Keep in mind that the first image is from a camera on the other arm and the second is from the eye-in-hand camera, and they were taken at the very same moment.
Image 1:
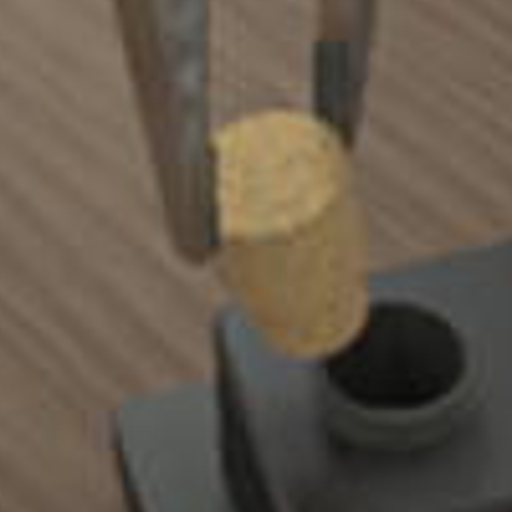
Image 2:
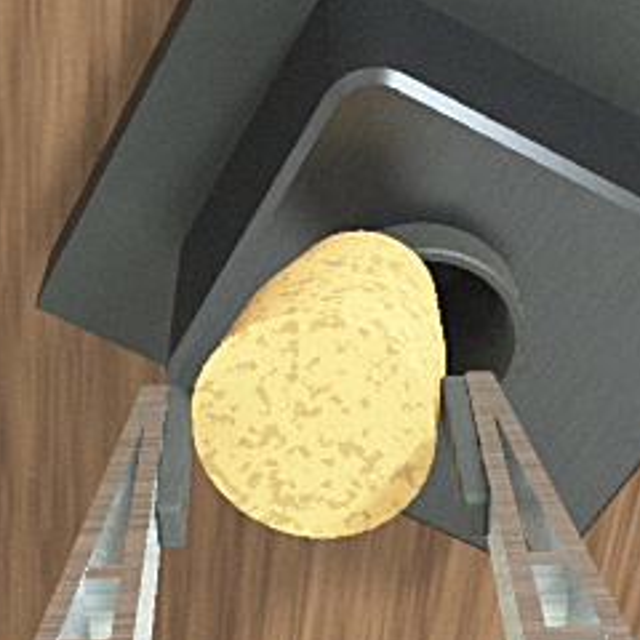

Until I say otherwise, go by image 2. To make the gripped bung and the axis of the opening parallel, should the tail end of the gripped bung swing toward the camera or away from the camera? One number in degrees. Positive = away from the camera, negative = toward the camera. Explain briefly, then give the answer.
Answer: Leading end at (362, 300)
30 mm back along its center line: (316, 416)
If it were straight, that would be at (376, 448)
The difference has a component of 34.7 px toward the camera
At about 8.8 px/mm, that's 34.7 / 8.8 = 3.9 mm
Its tail end leans asin(3.9 / 30) = 7° that way, so its leading end points away from the camera
So: 7
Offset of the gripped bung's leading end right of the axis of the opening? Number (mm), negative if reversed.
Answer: -5.9
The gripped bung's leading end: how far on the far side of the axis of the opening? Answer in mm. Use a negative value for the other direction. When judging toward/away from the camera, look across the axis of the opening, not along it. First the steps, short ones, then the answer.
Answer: Image 2: leading end at (362, 300), opening at (419, 345)
Image 1: leading end at (312, 314), opening at (393, 356)
Let g be the gap along the axis, d the offset away from image 2's camera, and s the offset to the right in image 2
s ≈ -5.9 mm
In image 2 it looks -6.0 mm out along the axis: 0.5 g + 0.87 d + 0.03 s = -6.0
In image 1 it looks 5.8 mm out along the axis: 0.65 g - 0.4 d + 0.64 s = 5.8
Solving: g = 7.8 mm, d = -11.2 mm
So: -11.2
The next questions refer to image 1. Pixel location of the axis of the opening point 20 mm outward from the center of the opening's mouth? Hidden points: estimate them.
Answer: (397, 267)
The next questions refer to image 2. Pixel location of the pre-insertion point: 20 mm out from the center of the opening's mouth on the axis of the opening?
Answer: (434, 435)
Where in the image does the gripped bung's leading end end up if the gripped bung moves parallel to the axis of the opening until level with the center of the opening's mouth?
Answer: (358, 269)
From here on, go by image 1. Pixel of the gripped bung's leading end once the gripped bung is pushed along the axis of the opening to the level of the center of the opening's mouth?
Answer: (312, 347)
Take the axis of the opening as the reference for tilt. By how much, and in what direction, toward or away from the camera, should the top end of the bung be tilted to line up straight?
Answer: 4° away from the camera
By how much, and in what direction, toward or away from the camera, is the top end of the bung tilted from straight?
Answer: 4° toward the camera
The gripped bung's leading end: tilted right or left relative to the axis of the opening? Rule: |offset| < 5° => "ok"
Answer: right
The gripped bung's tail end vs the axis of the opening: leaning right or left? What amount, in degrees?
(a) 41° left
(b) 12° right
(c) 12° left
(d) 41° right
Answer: c
